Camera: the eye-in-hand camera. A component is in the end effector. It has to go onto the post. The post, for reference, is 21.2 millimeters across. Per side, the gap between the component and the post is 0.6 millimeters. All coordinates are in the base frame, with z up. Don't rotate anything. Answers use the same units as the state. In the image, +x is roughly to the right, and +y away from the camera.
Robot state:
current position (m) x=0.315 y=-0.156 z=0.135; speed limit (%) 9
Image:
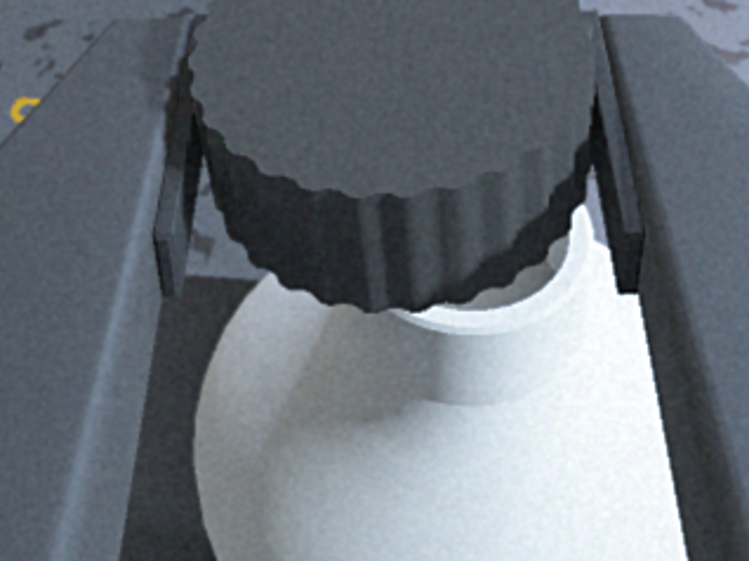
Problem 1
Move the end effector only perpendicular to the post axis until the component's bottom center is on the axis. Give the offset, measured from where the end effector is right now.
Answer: x=0.005 y=0.008 z=0.000
